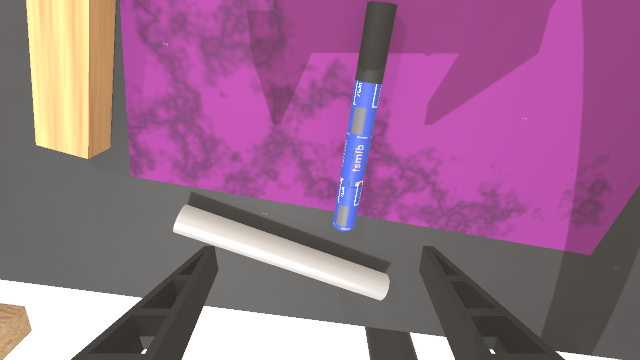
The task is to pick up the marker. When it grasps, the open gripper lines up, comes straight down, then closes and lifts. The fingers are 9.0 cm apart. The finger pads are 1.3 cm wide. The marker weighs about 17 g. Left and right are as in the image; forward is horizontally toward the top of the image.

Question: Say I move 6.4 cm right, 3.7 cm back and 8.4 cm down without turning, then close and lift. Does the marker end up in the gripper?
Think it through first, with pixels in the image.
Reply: Open fingertips: (344, 224) and (465, 225)
Their height above the table: 0.4 cm
Way in: a finger hits the marker at (344, 230).
Answer: No

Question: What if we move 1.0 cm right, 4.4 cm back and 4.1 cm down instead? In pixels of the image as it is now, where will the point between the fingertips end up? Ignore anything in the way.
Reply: (335, 272)

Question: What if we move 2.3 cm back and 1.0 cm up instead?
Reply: (318, 314)

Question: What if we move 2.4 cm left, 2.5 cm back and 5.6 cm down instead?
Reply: (281, 232)

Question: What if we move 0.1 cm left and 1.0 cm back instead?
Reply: (316, 276)
